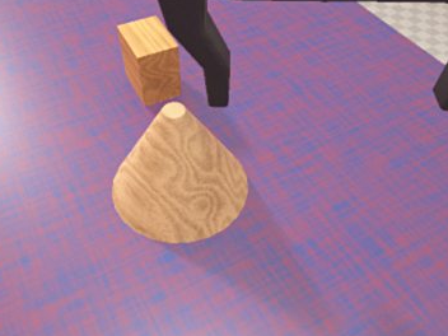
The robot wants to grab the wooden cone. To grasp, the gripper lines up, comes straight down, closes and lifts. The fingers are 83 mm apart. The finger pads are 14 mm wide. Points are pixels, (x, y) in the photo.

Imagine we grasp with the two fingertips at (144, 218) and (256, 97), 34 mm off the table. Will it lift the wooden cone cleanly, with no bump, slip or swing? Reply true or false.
false
